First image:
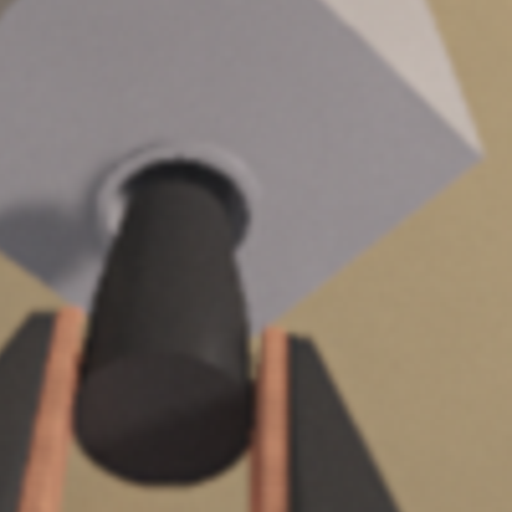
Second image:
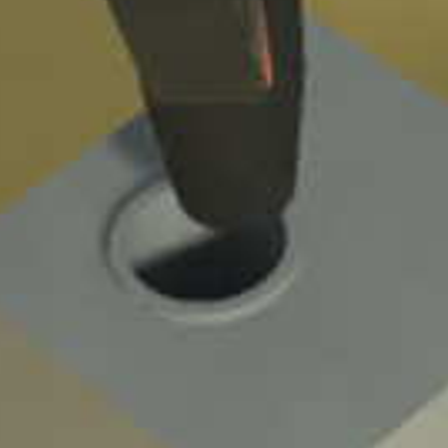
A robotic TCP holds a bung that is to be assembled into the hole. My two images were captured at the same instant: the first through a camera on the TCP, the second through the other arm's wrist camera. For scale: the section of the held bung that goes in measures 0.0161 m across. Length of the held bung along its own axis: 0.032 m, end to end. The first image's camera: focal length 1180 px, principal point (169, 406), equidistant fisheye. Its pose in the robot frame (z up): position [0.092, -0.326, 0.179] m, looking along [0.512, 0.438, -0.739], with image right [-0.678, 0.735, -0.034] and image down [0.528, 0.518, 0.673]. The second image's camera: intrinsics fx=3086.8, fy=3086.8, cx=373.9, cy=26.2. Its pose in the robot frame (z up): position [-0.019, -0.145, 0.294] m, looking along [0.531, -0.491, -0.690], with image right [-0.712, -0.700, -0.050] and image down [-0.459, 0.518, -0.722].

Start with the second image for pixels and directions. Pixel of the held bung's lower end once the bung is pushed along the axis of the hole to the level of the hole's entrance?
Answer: (241, 237)

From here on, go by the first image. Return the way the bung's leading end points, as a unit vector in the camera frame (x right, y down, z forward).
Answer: [0.03, -0.67, 0.74]

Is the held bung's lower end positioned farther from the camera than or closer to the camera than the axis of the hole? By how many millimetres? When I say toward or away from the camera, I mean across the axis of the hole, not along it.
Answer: closer, 3.6 mm

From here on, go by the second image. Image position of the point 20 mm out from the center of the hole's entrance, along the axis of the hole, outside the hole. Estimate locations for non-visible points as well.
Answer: (188, 102)

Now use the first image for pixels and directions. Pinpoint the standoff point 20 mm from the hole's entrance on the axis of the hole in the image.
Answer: (174, 322)

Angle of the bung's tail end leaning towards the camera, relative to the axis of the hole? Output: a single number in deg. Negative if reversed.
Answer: 0

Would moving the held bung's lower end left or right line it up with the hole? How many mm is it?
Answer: right, 0.6 mm

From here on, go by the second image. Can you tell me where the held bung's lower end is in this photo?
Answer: (235, 186)

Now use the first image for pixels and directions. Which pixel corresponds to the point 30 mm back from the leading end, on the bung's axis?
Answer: (163, 409)

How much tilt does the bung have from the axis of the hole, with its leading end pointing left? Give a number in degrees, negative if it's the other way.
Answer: 0

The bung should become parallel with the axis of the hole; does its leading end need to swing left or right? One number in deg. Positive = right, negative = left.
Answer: 0

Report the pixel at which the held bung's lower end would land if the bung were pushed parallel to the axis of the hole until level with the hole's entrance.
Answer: (176, 192)

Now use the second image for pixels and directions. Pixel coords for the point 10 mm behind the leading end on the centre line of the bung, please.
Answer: (227, 116)

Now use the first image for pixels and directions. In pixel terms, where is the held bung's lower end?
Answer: (173, 227)

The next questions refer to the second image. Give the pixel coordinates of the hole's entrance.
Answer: (206, 241)

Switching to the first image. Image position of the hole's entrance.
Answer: (179, 218)

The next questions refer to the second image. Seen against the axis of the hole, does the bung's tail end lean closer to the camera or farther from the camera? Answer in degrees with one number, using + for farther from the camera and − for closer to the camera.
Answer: 0

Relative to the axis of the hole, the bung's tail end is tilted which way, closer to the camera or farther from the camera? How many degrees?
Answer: 0 degrees
